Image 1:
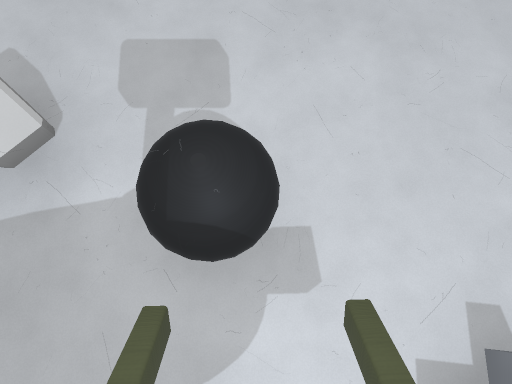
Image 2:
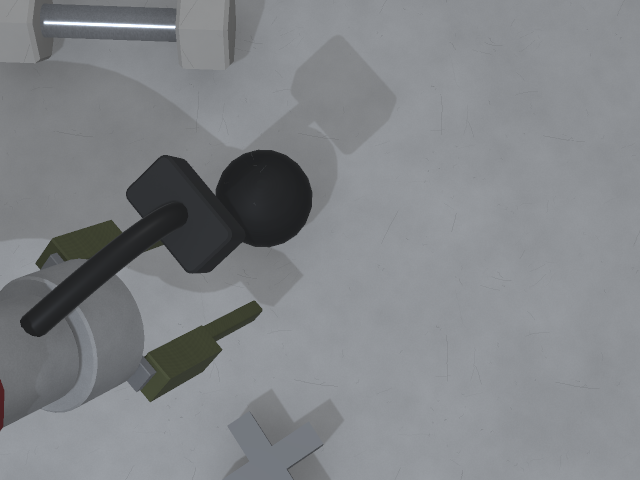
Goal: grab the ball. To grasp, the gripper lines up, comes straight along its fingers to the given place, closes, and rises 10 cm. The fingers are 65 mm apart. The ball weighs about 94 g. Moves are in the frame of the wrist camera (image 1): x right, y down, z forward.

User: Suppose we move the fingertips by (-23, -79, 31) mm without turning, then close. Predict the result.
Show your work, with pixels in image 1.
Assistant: Open fingertips: (138, 124) and (276, 120)
Their height above the table: 48 mm
Way in: clear.
The fingers overlap it by 28 mm from their tips.
They meet a corner or a slope.
That's too steep for friction to hold.
Answer: It slips out as the fingers close.
